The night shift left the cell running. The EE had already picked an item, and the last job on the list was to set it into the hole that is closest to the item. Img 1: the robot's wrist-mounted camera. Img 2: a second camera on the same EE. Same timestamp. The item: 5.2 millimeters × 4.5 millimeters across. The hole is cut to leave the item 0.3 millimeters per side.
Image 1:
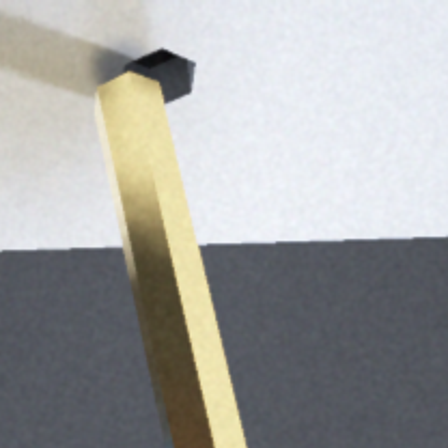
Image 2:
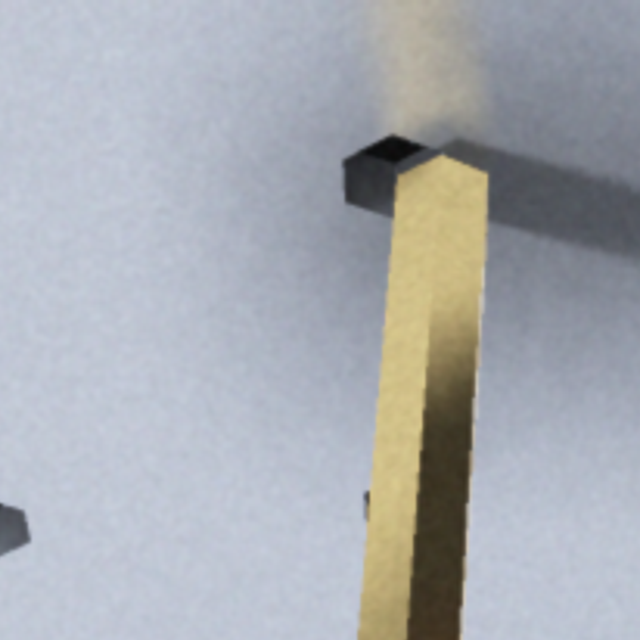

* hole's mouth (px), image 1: [158, 78]
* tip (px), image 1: [125, 94]
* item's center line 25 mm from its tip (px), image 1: [188, 371]
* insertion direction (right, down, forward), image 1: [-0.03, -0.83, 0.56]
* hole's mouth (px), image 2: [393, 177]
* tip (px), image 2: [443, 190]
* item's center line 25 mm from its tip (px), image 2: [416, 563]
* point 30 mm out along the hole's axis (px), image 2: [407, 639]
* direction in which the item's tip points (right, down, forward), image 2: [0.16, -0.80, 0.58]
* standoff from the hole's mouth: 1.3 mm
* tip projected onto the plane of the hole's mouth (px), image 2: [442, 171]
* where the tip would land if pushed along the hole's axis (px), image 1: [124, 81]

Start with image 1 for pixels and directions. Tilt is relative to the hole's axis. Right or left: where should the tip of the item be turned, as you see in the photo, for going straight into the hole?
right

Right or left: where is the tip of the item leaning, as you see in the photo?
left

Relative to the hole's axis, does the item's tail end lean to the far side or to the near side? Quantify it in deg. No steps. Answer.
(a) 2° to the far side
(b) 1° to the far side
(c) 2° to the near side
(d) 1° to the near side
a

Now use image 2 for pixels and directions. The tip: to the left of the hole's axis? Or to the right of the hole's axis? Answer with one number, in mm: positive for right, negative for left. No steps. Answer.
2.5
